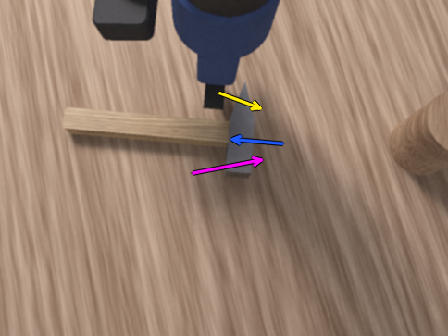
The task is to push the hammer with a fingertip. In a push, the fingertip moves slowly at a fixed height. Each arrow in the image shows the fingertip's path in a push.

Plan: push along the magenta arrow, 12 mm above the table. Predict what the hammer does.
It slides, and turns counterclockwise by about 45° (seen from above).
